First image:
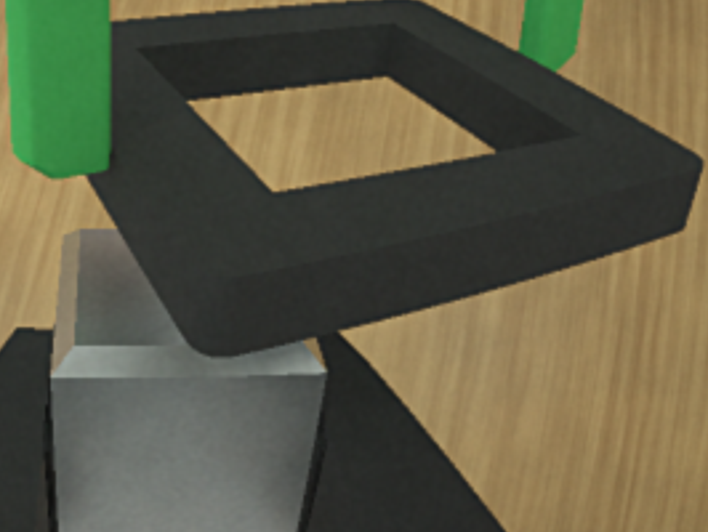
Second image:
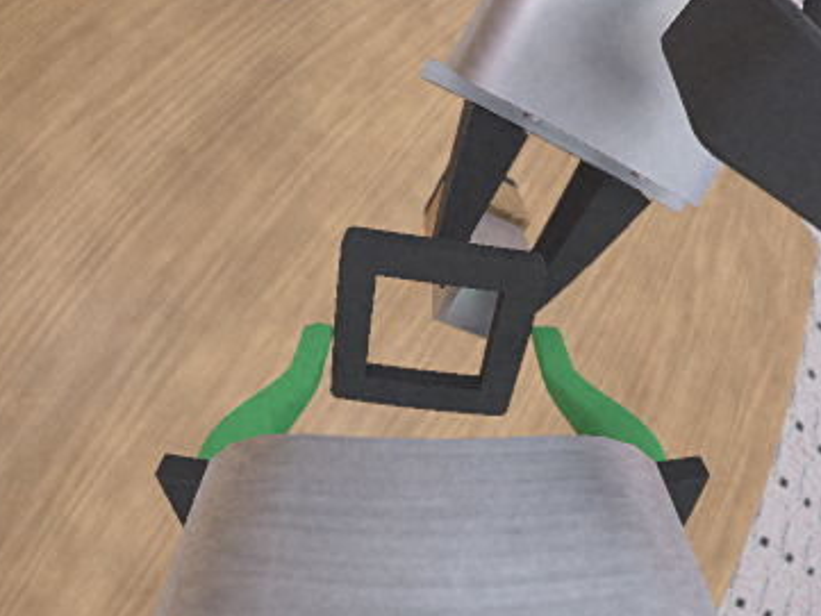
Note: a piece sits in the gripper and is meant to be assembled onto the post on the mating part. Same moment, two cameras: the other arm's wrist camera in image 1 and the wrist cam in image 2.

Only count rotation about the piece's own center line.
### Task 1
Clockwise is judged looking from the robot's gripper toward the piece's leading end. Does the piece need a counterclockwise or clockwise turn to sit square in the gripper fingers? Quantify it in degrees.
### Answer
8° counterclockwise
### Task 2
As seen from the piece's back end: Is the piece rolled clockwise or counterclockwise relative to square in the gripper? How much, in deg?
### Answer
8° clockwise
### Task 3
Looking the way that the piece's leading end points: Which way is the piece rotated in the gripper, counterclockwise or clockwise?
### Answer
Clockwise
